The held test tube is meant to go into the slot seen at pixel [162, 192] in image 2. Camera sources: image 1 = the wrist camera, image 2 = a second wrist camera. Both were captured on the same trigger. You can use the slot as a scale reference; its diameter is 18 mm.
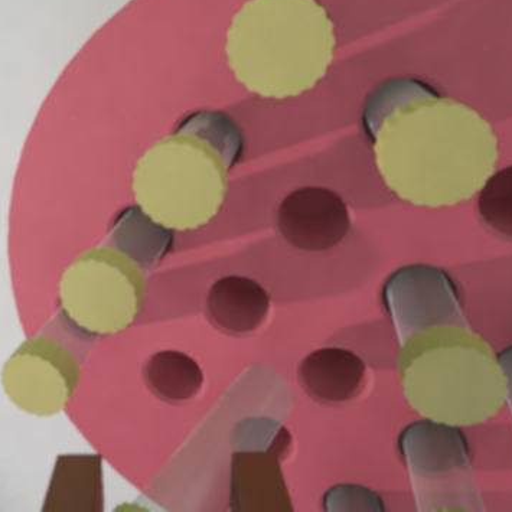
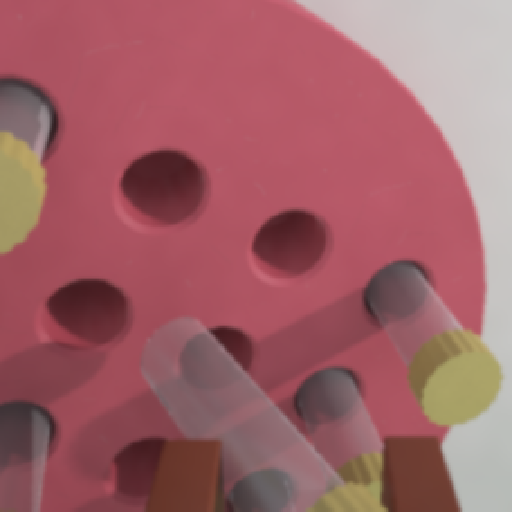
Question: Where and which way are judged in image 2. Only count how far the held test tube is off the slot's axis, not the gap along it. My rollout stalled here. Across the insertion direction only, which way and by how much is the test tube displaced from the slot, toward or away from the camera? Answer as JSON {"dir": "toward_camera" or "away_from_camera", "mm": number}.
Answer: {"dir": "away_from_camera", "mm": 30.2}

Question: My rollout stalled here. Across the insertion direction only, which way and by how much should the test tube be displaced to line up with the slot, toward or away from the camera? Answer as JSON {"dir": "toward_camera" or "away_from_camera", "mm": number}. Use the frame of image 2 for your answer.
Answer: {"dir": "toward_camera", "mm": 30.2}

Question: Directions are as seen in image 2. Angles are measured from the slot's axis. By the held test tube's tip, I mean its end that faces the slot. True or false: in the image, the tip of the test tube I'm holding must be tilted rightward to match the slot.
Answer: True

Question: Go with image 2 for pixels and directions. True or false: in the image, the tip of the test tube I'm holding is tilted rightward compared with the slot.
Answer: False
